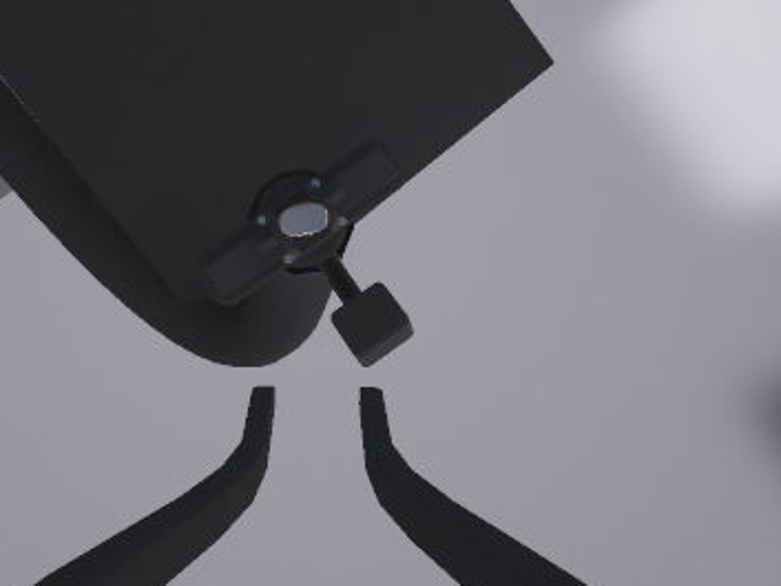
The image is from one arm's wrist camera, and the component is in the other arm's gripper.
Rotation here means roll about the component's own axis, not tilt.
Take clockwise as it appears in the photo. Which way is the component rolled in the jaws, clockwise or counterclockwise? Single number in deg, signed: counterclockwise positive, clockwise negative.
-24
